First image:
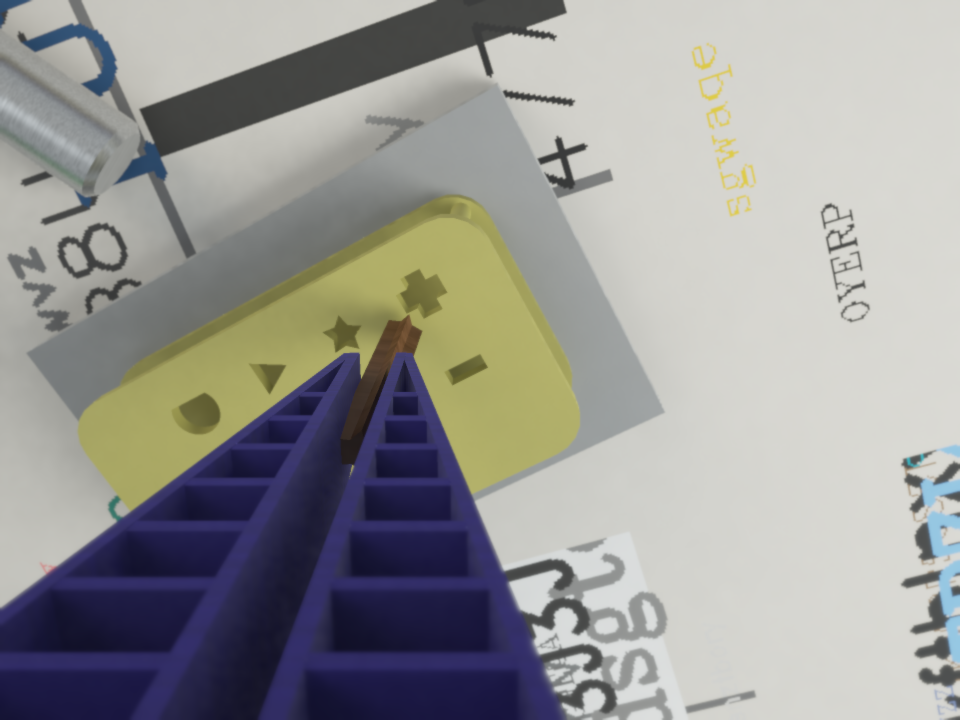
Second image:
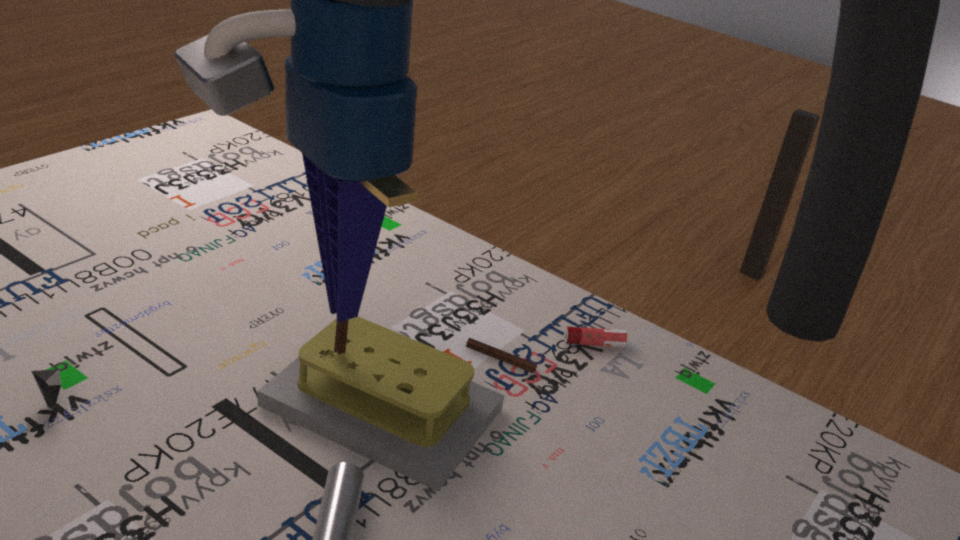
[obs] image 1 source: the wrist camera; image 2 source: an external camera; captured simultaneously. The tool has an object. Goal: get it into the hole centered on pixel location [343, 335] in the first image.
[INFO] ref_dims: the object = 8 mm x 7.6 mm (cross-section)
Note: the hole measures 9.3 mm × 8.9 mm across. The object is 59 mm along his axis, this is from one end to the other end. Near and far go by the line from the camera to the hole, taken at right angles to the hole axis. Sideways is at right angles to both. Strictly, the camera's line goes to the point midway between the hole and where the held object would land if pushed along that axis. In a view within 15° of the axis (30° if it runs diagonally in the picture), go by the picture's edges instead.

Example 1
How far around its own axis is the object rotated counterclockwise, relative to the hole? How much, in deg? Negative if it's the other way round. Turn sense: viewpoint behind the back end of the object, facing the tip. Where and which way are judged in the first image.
-29
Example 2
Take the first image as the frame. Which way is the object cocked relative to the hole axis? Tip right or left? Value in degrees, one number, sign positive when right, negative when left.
1
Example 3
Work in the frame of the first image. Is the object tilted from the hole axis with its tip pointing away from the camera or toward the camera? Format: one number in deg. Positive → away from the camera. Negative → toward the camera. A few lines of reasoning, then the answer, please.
Tip at [404, 330]
50 mm back along its center line: [364, 427]
If it were straight, that would be at [373, 424]
The difference has a component of 6.8 px away from the camera
At about 5.23 px/mm, that's 6.8 / 5.23 = 1.3 mm
Its back end leans asin(1.3 / 50) = 1° that way, so its tip points toward the camera
Final answer: -1
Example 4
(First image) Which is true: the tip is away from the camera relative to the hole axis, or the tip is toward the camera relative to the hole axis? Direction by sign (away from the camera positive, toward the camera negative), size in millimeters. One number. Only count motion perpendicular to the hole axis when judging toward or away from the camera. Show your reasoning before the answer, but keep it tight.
The first image: tip at [404, 330], hole at [343, 335]
The second image: tip at [339, 351], hole at [352, 365]
Let g be the gap along the axis, d the offset away from the first image's camera, and s the offset to the right in the first image
s ≈ 12.2 mm
In the first image it looks -7.2 mm out along the axis: 0.37 g + 0.93 d - 0.08 s = -7.2
In the second image it looks 9.2 mm out along the axis: 0.78 g + 0.07 d + 0.62 s = 9.2
Solving: g = 2.8 mm, d = -7.8 mm
Final answer: -7.8
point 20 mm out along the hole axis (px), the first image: [327, 366]
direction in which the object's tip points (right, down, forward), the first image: [0.06, -0.37, 0.93]
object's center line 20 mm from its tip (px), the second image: [342, 328]
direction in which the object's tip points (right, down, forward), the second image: [-0.16, 0.83, 0.54]
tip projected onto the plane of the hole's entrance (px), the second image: [339, 354]
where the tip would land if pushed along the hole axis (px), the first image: [405, 326]
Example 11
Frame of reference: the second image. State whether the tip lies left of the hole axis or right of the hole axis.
left
